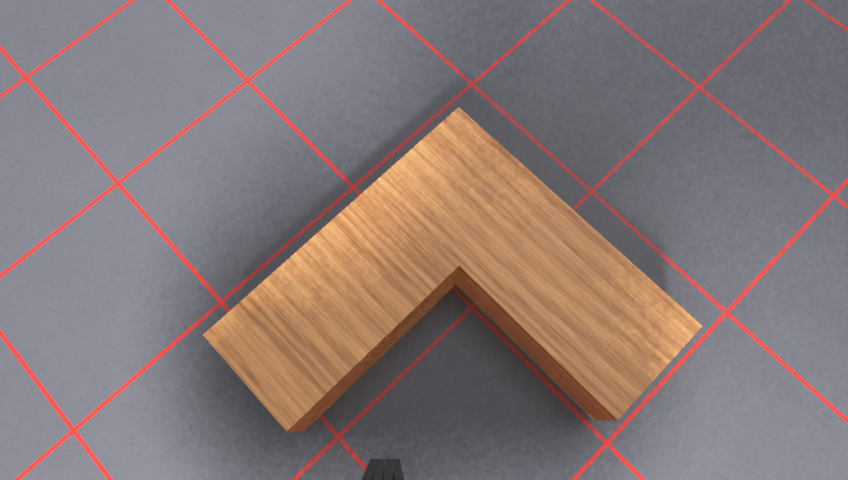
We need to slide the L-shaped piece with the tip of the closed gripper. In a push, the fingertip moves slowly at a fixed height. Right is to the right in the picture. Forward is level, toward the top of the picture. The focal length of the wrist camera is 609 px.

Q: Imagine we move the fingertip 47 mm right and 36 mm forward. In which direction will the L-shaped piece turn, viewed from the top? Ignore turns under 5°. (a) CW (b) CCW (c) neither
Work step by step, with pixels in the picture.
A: The push goes from [385, 469] to [590, 304].
In the picture, it goes mostly right.
The center of mass is at [450, 280].
The push's line passes below the center of mass.
Pushing right, below the center of mass, turns it counterclockwise.
Answer: b

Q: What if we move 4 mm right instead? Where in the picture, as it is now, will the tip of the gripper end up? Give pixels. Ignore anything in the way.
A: [402, 469]

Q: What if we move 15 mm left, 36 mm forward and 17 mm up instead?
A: [308, 291]

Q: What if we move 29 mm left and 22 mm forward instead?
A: [259, 366]
